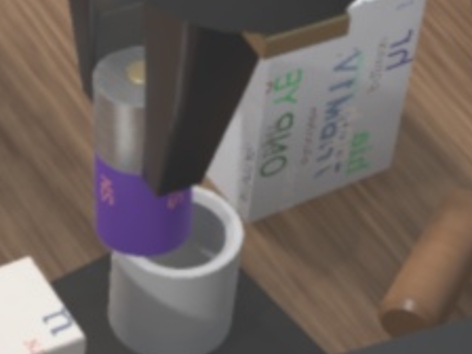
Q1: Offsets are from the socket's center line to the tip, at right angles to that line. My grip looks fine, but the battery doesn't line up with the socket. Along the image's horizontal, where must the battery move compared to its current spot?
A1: To the right of it.
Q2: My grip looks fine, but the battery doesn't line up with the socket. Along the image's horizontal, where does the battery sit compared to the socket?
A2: To the left of it.
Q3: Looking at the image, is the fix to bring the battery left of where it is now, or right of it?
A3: The fix is to bring it right.
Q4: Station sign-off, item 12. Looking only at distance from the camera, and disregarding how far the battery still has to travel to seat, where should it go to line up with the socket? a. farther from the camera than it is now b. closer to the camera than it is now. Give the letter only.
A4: a
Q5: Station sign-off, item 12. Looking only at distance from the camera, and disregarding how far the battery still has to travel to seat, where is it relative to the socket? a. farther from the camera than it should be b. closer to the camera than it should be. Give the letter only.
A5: b
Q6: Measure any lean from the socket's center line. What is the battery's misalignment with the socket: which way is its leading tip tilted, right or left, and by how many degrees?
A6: Right, 3 degrees
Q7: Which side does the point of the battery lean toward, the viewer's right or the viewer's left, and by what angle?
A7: The viewer's right, 3°
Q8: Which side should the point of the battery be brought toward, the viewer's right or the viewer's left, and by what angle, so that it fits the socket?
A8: The viewer's left, 3°
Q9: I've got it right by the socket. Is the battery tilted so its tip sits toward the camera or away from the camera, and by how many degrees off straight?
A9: Tip toward the camera, 6°
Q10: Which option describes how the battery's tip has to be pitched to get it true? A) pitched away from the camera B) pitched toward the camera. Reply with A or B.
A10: A
